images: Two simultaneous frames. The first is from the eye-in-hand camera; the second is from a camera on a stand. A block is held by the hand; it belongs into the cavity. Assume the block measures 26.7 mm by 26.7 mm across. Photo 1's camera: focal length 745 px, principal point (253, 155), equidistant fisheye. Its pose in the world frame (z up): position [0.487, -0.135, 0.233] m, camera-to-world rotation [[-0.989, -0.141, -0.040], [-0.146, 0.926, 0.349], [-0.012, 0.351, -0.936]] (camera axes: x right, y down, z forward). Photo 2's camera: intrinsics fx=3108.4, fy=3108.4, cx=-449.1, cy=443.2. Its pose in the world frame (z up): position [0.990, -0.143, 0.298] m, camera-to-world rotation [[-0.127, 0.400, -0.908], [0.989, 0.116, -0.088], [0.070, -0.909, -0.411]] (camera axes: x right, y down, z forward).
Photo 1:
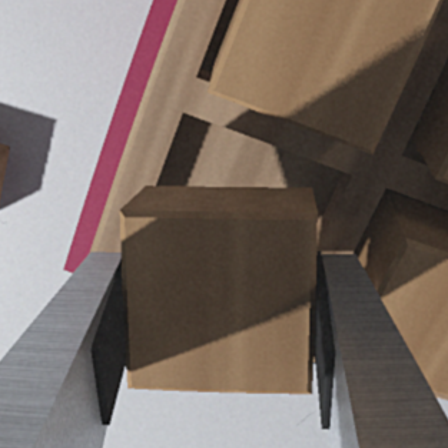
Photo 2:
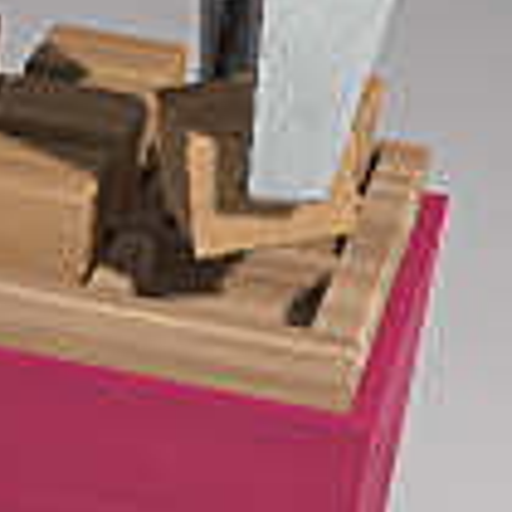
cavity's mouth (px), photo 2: (231, 281)
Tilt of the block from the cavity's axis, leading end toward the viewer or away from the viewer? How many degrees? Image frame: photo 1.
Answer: away, 13.0°
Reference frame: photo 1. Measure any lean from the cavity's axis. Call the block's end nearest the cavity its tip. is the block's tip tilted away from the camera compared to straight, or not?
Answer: yes
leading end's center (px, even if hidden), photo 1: (228, 265)
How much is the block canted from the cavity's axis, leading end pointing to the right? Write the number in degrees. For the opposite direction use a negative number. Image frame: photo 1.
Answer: 2.7
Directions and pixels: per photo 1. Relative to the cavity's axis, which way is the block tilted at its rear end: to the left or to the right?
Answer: left
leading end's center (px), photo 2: (258, 218)
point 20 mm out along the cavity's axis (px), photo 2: (250, 170)
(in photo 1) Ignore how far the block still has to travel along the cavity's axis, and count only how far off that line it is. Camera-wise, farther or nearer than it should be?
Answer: Farther
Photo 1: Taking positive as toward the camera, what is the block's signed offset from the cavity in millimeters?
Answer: -2.6 mm
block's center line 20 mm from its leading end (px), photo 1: (218, 305)
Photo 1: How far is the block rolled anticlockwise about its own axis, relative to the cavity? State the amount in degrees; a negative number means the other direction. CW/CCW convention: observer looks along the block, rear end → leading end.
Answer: 21.4
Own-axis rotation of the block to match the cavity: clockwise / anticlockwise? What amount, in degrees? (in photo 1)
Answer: clockwise, 21.4°
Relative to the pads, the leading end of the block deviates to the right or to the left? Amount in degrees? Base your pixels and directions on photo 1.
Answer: right, 1.5°
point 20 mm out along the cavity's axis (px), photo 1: (232, 277)
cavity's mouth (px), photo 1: (236, 220)
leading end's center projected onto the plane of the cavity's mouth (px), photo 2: (246, 284)
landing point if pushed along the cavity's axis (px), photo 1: (231, 233)
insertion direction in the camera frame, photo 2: [-0.07, 0.91, 0.41]
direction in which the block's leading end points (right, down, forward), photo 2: [0.16, 0.89, 0.44]
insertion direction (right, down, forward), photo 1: [0.01, -0.35, 0.94]
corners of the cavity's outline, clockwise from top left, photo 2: (156, 236), (334, 269), (310, 329), (123, 293)
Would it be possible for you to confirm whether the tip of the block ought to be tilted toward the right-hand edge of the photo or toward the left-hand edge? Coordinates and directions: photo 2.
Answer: It ought to be tilted toward the left-hand edge.
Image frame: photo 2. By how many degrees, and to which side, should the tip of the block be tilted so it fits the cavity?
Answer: 12.2° to the left
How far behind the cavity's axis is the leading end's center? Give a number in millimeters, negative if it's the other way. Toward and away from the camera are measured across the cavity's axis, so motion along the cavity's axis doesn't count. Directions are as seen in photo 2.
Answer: -0.2
